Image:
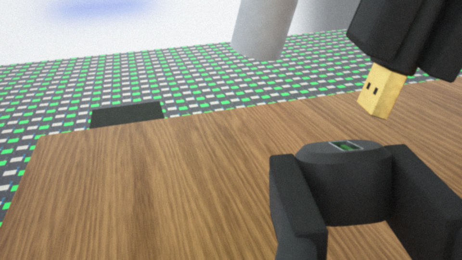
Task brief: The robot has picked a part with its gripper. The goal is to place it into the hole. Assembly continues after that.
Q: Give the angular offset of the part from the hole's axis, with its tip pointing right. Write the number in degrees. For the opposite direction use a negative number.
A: -24.4
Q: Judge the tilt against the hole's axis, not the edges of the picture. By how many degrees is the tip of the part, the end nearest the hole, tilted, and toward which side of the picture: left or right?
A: 24.4° to the left
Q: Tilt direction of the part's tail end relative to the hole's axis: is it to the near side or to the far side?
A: near side
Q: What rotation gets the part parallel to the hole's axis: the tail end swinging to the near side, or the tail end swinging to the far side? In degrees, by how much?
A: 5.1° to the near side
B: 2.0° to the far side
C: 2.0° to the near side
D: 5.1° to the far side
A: D
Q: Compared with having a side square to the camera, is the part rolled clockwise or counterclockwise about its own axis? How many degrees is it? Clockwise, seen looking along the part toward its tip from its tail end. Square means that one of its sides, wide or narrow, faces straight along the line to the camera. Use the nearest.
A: 24.9° counterclockwise
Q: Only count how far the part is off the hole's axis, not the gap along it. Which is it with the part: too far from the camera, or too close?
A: Too far from the camera, 5.3 mm.
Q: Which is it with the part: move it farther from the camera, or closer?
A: Move it closer to the camera, 5.3 mm.
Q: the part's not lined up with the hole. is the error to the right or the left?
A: to the right
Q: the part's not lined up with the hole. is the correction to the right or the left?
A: to the left
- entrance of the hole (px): (344, 145)
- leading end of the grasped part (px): (370, 110)
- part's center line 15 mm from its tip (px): (395, 56)
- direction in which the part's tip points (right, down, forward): [-0.30, 0.89, 0.33]
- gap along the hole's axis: 8.1 mm
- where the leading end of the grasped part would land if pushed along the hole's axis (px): (371, 141)
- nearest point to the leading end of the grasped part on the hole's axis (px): (343, 114)
